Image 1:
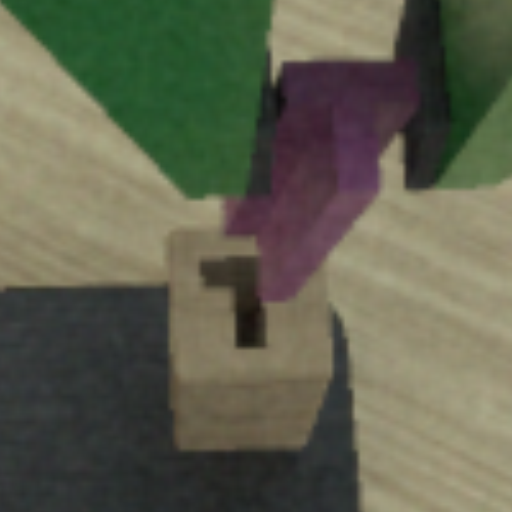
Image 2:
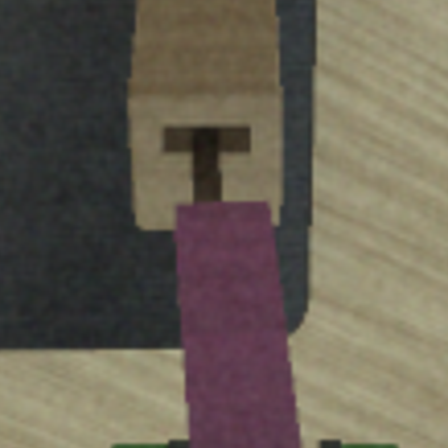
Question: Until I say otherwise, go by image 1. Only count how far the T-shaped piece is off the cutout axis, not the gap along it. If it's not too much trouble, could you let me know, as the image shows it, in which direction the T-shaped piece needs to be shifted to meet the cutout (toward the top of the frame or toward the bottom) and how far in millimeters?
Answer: Toward the bottom of the frame, 0.9 mm

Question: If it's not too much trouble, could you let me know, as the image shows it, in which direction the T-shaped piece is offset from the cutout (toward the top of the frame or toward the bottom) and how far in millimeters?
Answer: Toward the top of the frame, 0.9 mm

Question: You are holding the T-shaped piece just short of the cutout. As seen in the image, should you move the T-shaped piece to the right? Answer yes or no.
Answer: No

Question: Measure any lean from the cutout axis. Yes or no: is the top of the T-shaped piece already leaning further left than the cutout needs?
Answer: no

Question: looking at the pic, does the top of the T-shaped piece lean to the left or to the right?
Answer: right

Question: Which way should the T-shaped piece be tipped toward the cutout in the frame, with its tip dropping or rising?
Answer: dropping

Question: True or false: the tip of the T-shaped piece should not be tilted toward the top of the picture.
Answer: True

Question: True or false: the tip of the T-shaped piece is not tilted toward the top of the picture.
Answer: False
